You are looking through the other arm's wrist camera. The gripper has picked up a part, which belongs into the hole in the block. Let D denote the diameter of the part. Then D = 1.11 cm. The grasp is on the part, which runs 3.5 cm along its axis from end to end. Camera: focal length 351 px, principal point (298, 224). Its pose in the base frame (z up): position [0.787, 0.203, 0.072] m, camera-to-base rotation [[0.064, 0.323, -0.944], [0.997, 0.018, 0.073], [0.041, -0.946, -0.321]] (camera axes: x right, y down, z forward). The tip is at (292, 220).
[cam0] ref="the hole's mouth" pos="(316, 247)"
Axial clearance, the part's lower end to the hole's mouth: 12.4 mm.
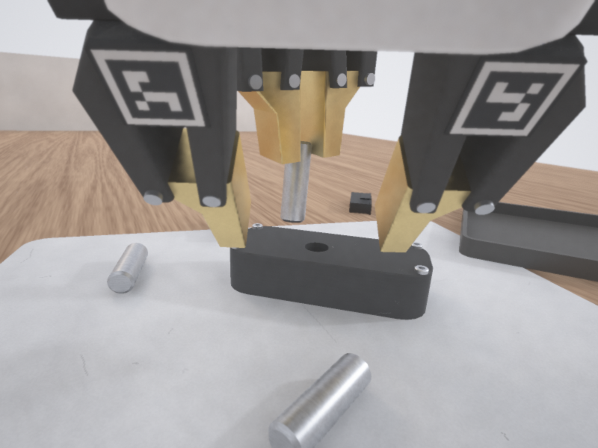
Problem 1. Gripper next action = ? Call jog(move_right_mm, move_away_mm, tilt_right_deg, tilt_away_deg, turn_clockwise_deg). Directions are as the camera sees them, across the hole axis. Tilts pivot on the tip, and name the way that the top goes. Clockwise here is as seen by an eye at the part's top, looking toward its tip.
jog(11.8, 0.7, -3, -7, 0)
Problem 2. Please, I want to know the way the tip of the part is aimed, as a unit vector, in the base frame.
[0.12, -0.06, -0.99]
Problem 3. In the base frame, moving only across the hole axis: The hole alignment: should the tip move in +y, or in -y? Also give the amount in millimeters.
+y, 11.8 mm
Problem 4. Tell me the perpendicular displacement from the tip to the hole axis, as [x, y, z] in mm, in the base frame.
[0.4, 11.8, 0.0]
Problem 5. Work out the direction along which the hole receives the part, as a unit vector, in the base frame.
[0.00, 0.00, -1.00]
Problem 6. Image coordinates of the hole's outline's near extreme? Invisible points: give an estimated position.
(316, 251)
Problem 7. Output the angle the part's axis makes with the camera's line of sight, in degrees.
79 degrees
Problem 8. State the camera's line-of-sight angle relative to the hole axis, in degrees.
68 degrees
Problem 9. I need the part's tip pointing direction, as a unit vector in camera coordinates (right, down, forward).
[-0.09, 0.97, 0.20]
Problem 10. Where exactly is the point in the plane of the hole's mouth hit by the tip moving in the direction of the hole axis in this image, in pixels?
(291, 246)
